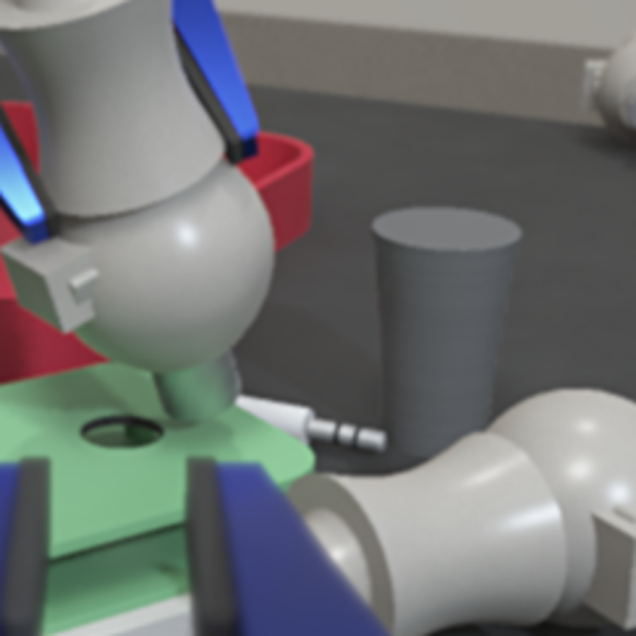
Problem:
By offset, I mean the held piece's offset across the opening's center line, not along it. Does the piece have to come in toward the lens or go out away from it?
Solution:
in
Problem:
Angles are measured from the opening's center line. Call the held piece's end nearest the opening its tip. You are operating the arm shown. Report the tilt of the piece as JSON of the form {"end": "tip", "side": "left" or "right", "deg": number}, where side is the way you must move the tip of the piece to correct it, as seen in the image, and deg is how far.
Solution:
{"end": "tip", "side": "left", "deg": 15}
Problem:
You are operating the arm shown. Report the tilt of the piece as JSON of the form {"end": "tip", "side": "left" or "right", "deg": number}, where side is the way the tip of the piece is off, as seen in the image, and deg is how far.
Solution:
{"end": "tip", "side": "right", "deg": 15}
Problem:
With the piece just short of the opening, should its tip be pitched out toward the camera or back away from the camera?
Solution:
Out toward the camera
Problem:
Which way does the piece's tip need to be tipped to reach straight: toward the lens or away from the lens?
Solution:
Toward the lens, by 11°.
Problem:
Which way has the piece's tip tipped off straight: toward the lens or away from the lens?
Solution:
Away from the lens, by 11°.
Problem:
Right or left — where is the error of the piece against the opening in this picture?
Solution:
Right
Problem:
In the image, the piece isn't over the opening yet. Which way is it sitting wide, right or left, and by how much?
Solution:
Right, 11.9 mm
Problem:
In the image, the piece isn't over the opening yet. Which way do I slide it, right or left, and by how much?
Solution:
Left, 11.9 mm
